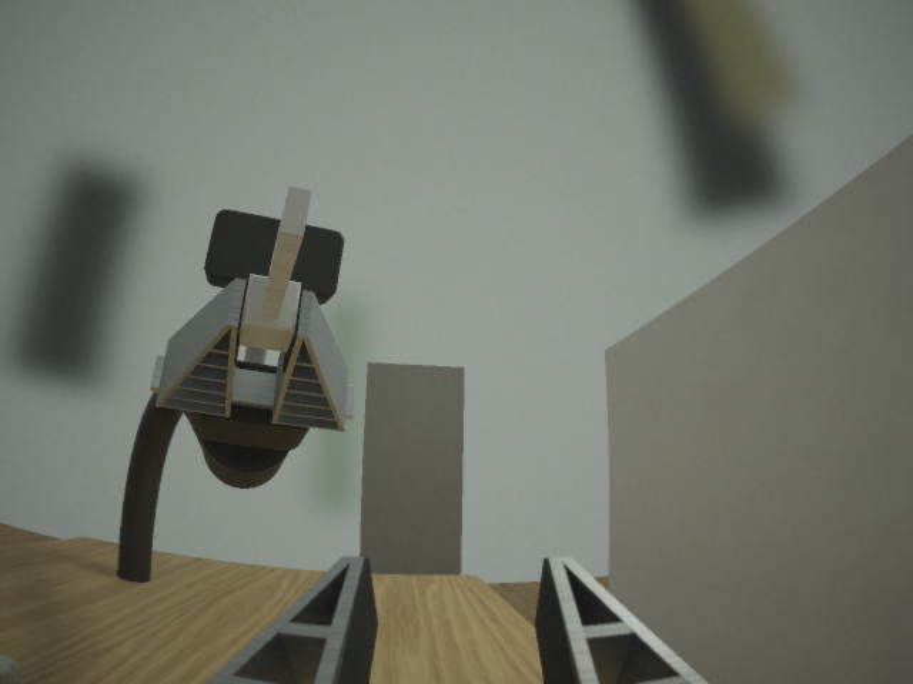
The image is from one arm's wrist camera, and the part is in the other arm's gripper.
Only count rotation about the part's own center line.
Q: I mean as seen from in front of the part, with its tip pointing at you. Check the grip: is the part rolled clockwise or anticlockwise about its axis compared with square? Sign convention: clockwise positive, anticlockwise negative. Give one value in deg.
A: 0
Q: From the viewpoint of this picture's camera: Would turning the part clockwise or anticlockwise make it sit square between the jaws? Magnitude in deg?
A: 0°
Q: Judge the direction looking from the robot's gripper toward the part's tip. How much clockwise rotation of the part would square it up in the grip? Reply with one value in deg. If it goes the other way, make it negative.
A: 0
